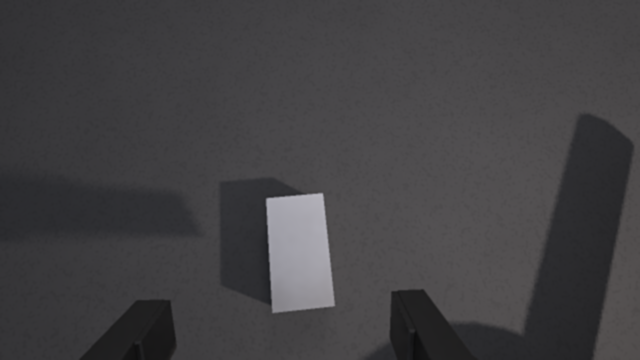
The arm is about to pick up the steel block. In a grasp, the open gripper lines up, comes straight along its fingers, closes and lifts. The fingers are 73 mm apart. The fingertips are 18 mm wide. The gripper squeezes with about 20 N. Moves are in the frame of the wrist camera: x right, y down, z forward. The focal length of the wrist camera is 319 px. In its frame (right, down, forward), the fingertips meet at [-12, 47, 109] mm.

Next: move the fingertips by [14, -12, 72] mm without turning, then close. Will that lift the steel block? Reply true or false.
true
